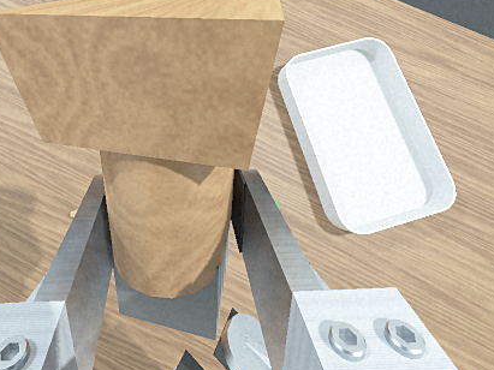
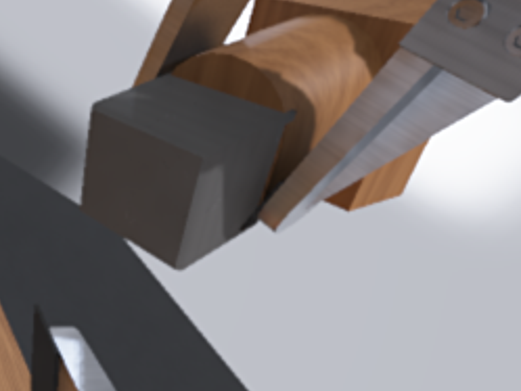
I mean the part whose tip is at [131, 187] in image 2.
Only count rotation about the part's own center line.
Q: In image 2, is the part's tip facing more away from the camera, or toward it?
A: toward
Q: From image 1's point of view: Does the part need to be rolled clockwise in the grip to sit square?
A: no
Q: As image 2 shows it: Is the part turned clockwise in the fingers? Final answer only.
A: no
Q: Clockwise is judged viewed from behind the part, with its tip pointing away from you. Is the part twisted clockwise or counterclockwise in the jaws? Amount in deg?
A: clockwise, 17°
